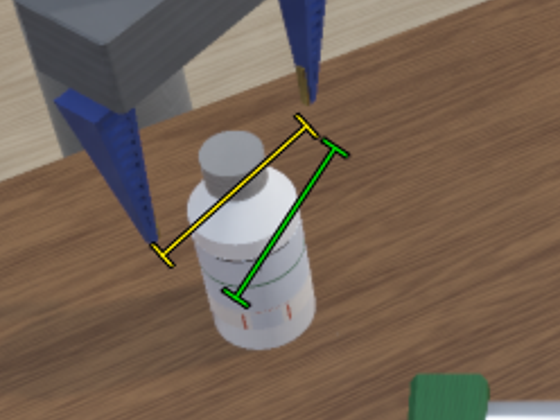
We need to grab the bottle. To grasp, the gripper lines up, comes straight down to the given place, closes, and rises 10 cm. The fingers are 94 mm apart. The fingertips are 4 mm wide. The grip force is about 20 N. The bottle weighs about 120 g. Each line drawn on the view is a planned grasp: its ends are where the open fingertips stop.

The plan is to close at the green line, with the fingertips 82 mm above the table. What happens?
The fingers miss it, and close on air.
